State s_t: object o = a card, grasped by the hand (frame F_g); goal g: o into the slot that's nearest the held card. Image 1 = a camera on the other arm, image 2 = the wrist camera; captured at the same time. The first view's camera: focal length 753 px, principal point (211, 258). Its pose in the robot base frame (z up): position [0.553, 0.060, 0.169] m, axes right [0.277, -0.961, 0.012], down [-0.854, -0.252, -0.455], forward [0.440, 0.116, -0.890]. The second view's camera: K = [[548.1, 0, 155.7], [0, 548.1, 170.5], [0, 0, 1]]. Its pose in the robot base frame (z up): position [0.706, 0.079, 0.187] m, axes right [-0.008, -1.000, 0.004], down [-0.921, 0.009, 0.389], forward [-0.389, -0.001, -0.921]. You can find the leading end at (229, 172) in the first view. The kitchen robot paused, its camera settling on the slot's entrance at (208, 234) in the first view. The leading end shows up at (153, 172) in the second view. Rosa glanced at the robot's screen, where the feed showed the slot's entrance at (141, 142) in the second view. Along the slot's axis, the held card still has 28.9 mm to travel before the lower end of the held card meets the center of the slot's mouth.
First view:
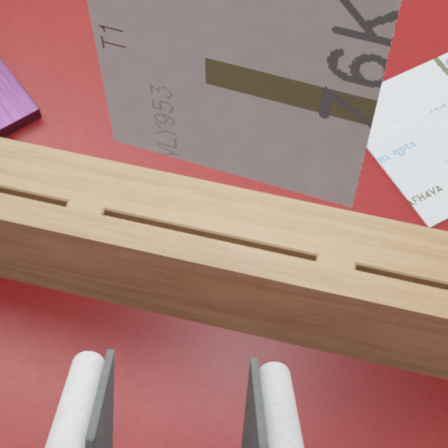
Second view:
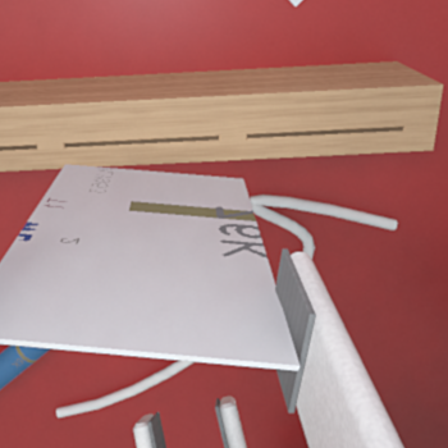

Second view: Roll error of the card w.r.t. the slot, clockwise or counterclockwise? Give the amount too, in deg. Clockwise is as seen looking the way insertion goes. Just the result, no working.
Clockwise, 7°
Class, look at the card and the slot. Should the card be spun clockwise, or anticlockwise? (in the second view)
anticlockwise
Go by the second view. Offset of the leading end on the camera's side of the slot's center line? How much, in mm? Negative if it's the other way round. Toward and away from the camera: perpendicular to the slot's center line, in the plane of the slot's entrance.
1
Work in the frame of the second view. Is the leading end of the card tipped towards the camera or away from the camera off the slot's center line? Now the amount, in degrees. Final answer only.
Away, 4°
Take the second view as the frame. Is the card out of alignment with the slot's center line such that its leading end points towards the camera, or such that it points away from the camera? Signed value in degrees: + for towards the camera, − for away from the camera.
-4
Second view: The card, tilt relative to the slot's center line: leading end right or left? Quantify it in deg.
Right, 3°
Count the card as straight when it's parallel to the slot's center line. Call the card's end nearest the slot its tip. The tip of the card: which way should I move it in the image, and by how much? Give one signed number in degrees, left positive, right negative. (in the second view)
3°
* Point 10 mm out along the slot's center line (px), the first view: (208, 213)
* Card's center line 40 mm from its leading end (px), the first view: (230, 24)
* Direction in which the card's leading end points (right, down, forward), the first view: [0.02, 0.53, 0.85]
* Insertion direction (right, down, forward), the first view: [-0.01, 0.45, 0.89]
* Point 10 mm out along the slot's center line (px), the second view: (141, 152)
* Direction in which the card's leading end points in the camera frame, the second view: [0.05, -0.32, 0.95]
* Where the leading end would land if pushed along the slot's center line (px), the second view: (153, 140)
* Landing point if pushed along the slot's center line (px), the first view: (225, 236)
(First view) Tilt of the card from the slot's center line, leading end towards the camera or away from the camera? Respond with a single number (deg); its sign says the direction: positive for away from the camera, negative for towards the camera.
-5
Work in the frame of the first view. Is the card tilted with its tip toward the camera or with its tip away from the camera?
It's tilted 5° with its tip toward the camera.
